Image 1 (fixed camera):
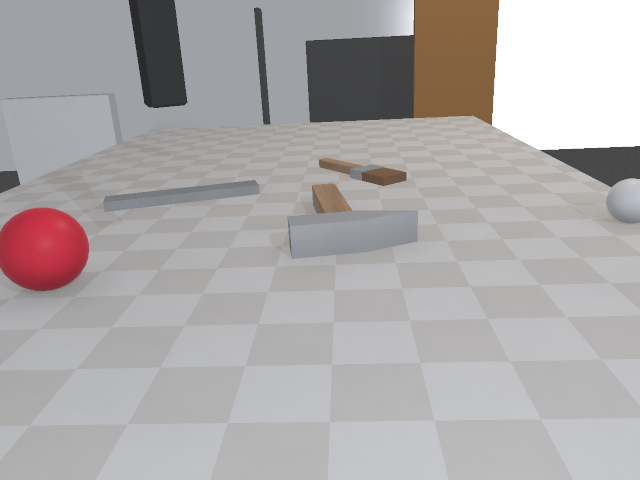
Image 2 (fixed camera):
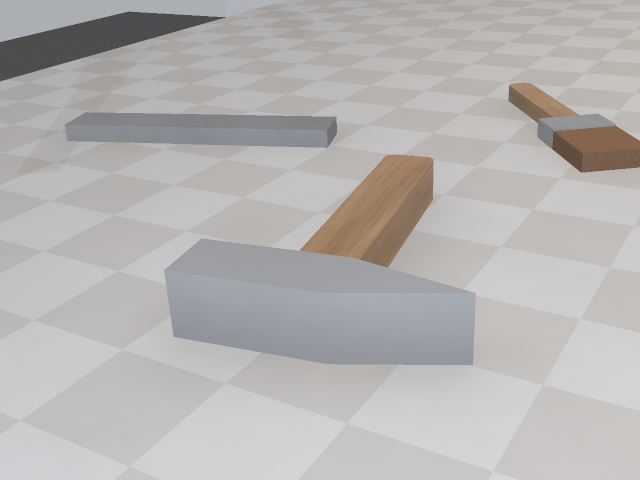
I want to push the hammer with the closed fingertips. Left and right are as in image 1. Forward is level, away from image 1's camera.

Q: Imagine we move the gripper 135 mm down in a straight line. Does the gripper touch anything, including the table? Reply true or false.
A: false
